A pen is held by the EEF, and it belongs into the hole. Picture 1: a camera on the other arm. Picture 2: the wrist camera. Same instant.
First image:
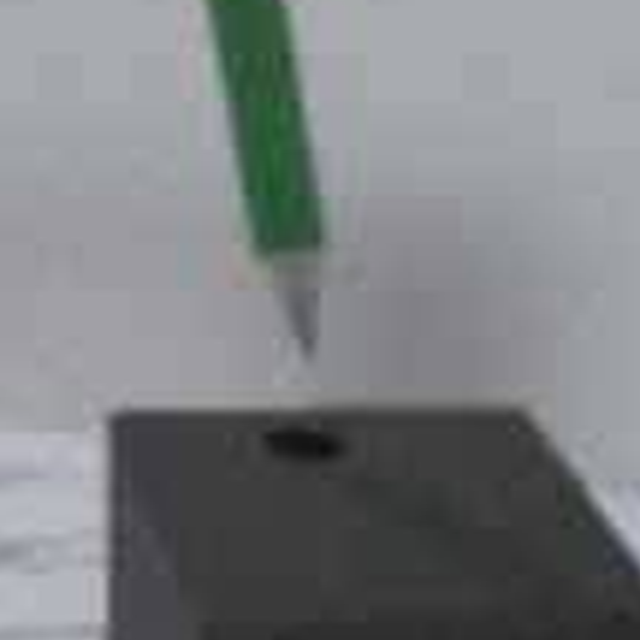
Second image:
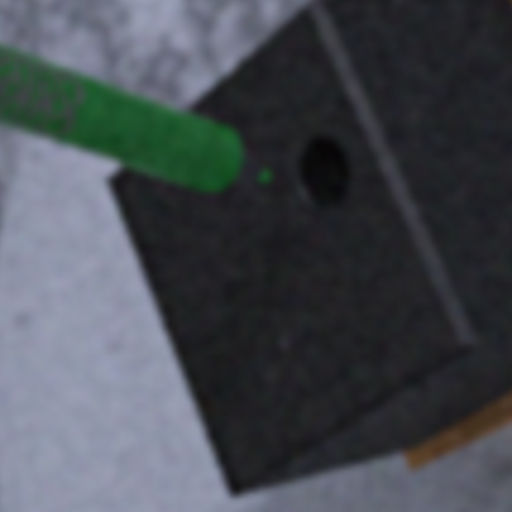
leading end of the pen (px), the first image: (310, 361)
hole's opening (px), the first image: (308, 443)
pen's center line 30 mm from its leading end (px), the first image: (255, 49)
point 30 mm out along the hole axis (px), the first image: (325, 153)
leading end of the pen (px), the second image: (267, 177)
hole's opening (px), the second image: (322, 172)
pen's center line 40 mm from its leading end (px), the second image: (50, 101)
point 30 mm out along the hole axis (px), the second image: (131, 198)
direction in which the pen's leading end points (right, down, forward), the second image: [0.62, 0.26, 0.74]
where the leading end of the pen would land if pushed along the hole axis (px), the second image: (321, 170)
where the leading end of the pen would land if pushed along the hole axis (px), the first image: (305, 443)
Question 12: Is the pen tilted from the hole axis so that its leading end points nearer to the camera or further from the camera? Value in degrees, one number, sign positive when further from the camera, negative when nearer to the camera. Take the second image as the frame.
14
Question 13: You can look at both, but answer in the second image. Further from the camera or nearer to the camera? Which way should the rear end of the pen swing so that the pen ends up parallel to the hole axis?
further
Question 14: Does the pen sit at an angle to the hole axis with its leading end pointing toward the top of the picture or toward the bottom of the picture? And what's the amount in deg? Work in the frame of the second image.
down, 16°
